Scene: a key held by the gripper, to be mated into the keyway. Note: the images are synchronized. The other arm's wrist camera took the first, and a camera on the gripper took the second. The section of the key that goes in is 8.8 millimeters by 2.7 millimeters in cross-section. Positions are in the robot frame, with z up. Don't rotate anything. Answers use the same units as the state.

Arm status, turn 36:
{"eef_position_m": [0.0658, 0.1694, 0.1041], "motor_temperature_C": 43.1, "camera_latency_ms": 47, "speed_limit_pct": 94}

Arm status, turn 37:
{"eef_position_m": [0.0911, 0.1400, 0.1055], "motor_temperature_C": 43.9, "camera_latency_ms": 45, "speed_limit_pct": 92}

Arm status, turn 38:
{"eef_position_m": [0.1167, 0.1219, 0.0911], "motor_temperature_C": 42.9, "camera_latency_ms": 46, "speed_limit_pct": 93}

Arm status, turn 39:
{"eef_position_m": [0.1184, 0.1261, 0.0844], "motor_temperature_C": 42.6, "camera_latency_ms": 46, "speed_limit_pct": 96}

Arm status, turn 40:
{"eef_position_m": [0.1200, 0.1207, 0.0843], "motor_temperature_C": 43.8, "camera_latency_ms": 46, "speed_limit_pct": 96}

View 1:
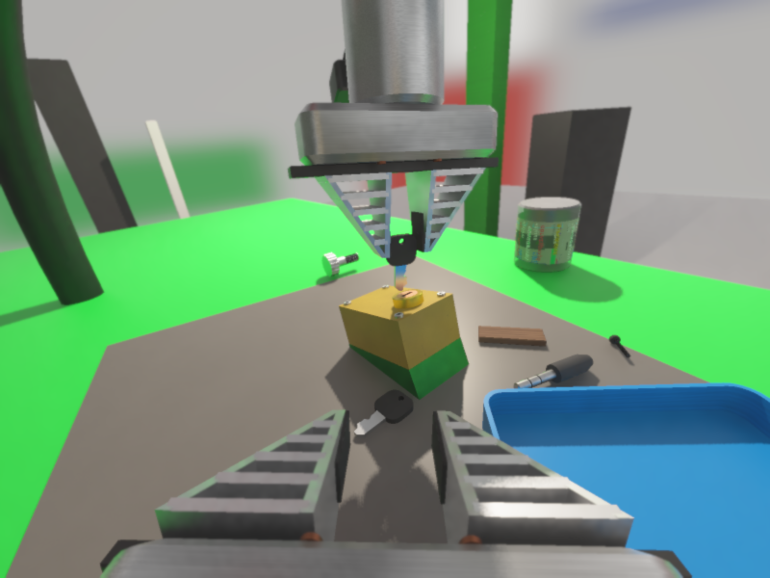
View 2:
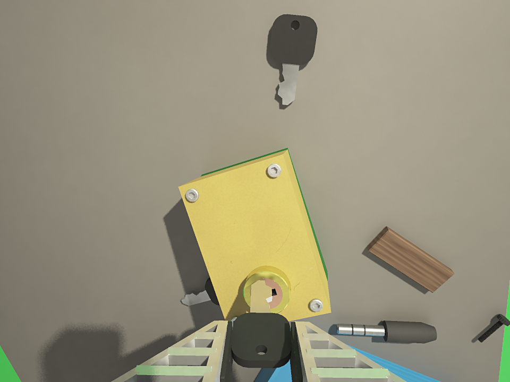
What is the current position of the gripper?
[0.1200, 0.1207, 0.0843]
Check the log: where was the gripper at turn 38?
[0.1167, 0.1219, 0.0911]
